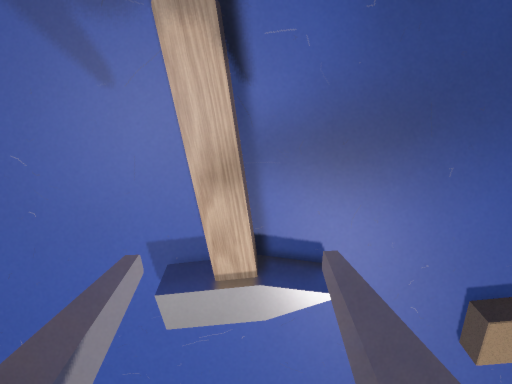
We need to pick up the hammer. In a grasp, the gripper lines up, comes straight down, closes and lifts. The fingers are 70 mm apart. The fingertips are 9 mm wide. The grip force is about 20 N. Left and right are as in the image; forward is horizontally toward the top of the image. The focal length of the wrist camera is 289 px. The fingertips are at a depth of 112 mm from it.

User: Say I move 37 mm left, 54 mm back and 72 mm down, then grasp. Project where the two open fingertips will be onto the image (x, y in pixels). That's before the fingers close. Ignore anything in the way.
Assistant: [138, 259] and [239, 257]

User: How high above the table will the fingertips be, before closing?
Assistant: 14 mm

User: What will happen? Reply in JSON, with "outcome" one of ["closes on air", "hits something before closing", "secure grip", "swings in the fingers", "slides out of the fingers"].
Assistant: {"outcome": "hits something before closing"}

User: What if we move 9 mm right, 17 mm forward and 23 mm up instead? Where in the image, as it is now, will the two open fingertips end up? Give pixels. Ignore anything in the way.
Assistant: [136, 266] and [376, 261]
